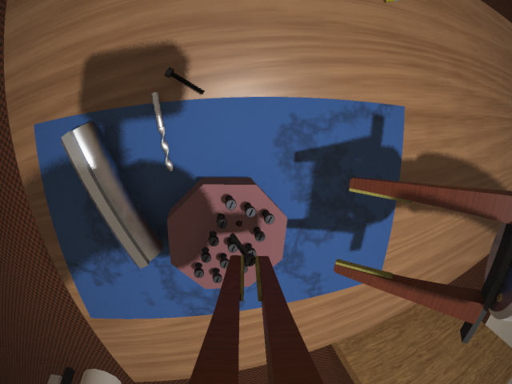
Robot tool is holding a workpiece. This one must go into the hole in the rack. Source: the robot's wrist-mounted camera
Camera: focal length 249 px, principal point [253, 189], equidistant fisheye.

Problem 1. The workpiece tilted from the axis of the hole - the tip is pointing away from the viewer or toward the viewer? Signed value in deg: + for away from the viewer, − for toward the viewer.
-7.2
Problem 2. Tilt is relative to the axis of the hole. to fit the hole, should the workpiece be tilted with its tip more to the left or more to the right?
right
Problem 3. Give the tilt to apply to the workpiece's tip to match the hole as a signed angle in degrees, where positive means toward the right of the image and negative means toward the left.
+11.1°
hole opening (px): [239, 223]
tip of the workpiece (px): [232, 235]
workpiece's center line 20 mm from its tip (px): [243, 250]
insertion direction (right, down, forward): [-0.20, -0.29, 0.94]
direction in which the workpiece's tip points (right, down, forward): [-0.41, -0.33, 0.85]
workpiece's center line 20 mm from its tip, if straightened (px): [236, 249]
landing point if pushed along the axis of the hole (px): [229, 225]
